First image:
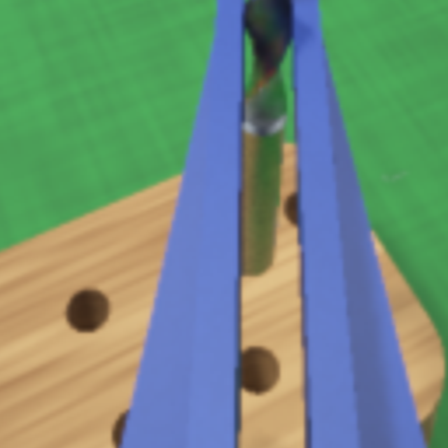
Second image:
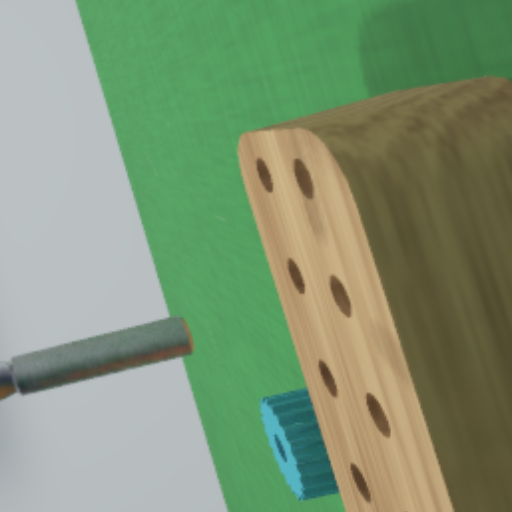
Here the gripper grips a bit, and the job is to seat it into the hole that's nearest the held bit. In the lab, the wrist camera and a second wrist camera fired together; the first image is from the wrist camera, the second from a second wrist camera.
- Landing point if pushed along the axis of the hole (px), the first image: (244, 355)
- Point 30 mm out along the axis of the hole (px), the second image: (167, 338)
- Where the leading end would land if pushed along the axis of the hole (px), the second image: (335, 297)
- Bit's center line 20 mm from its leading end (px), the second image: (79, 360)
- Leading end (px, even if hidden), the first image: (251, 257)
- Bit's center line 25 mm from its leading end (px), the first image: (258, 146)
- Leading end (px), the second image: (188, 333)
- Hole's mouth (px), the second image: (340, 296)
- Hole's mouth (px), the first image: (257, 369)
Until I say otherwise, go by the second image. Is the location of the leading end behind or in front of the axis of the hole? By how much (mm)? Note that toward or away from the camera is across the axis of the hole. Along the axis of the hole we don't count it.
3.0 mm behind
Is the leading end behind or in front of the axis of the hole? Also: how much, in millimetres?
3.0 mm behind
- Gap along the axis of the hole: 25.8 mm
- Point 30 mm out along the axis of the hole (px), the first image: (266, 253)
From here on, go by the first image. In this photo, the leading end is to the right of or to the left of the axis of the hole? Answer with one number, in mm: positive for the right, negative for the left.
-2.3
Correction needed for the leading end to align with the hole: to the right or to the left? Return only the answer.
Right
